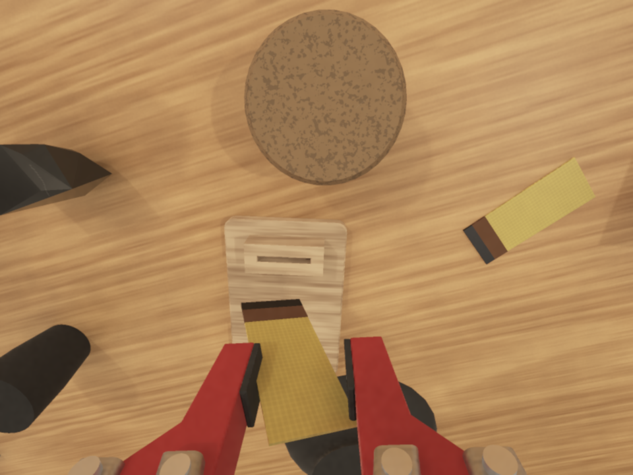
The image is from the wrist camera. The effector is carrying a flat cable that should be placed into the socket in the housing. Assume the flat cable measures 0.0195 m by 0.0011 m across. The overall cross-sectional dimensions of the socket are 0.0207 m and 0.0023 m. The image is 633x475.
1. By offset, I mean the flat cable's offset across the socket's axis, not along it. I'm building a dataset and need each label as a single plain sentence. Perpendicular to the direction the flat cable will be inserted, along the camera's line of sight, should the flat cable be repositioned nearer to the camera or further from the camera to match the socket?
It should be repositioned nearer to the camera.
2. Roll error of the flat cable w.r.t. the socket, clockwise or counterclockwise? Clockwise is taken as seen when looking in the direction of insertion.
Clockwise
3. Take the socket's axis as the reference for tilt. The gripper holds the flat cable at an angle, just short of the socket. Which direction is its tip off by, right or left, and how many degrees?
Left, 20 degrees
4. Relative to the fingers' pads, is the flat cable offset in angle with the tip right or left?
Left
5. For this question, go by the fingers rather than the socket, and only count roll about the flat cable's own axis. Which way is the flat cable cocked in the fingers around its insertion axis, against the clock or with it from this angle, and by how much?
With the clock, 13°
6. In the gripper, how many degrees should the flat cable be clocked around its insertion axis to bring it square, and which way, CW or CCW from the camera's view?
13° CCW
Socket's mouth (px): (283, 260)
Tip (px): (271, 302)
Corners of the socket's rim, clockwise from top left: (257, 256), (310, 258), (310, 264), (257, 261)
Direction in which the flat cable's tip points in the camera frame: [-0.31, -0.39, 0.87]
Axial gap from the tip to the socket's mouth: 21.5 mm
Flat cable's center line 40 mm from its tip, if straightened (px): (241, 400)
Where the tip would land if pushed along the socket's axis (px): (279, 273)
